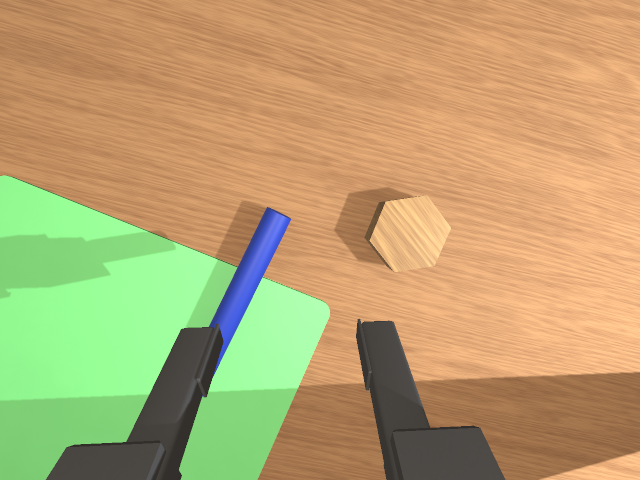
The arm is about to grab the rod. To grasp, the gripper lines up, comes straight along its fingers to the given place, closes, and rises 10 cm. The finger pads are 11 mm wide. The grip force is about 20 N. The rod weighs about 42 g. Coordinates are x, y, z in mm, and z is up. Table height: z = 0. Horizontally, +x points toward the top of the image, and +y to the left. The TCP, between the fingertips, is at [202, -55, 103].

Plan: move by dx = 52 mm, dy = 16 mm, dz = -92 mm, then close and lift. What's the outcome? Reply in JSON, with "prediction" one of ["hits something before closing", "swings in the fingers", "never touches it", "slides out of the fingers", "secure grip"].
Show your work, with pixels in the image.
Open fingertips: [236, 206] and [314, 204]
Their height above the table: 11 mm
Way in: clear.
The fingers overlap it by 12 mm from their tips.
They meet a corner or a slope.
That's too steep for friction to hold.
Answer: {"prediction": "slides out of the fingers"}

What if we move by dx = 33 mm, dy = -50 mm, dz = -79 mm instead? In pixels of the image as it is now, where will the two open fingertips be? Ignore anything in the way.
[329, 234] and [409, 232]

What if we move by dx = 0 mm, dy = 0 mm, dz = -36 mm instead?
[242, 302] and [345, 299]

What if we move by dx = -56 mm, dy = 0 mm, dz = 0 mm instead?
[226, 456] and [354, 449]

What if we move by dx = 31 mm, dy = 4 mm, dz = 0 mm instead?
[207, 259] and [347, 255]
